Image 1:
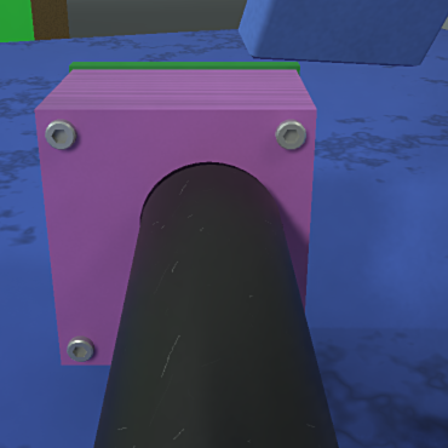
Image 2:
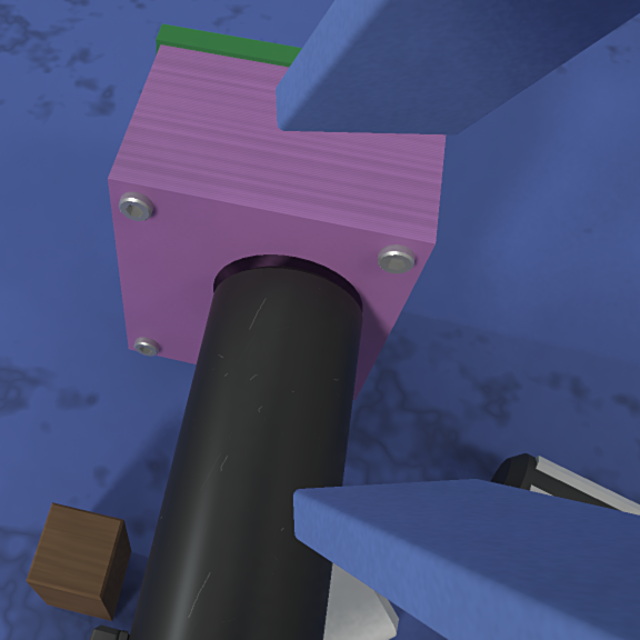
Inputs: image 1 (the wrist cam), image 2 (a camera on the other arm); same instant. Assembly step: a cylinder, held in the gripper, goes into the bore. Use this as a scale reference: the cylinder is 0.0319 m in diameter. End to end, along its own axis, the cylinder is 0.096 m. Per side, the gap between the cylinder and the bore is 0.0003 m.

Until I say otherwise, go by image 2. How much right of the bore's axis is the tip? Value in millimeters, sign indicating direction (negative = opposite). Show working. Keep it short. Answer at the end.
Tip at (287, 305), bore at (286, 301)
Gap along the axis ≈ 1.6 mm
Pushed straight in, it lands at (288, 298)
Its miss has a component of 2.0 px right
Scale that way ≈ 4.68 px/mm
Offset = 2.0 / 4.68 = 0.4 mm
=> 0.4

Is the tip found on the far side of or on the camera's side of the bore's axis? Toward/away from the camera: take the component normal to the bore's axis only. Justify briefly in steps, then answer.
Image 2: tip at (287, 305), bore at (286, 301)
Image 1: tip at (211, 226), bore at (209, 227)
Let g be the gap along the axis, d the offset away from image 2's camera, and s the offset to the right in image 2
s ≈ 0.4 mm
In image 2 it looks 0.8 mm out along the axis: 0.84 g + 0.55 d = 0.8
In image 1 it looks -0.2 mm out along the axis: 0.45 g + 0.89 d - 0.04 s = -0.2
Solving: g = 1.6 mm, d = -1.0 mm
=> camera's side

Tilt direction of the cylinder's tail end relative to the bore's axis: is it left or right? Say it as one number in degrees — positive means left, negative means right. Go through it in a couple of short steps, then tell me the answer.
Tip at (287, 305)
50 mm back along its center line: (244, 535)
If it were straight, that would be at (239, 533)
The difference has a component of 5.5 px right
At about 5.59 px/mm, that's 5.5 / 5.59 = 1.0 mm
Its tail end leans asin(1.0 / 50) = 1° that way, so its tip points left
=> -1

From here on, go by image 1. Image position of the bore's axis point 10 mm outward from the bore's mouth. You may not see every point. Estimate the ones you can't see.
(208, 247)

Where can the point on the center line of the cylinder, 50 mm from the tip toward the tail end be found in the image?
(214, 373)

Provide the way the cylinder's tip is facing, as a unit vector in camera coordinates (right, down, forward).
[-0.02, -0.36, 0.93]

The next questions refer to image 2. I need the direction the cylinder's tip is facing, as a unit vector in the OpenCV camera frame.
[0.22, -0.85, 0.48]

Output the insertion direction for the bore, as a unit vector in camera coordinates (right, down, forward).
[0.24, -0.84, 0.48]

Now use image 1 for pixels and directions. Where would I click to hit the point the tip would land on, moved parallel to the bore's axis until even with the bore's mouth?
(211, 222)

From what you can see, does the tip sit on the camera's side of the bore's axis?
yes

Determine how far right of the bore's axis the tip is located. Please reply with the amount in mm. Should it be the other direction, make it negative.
0.4
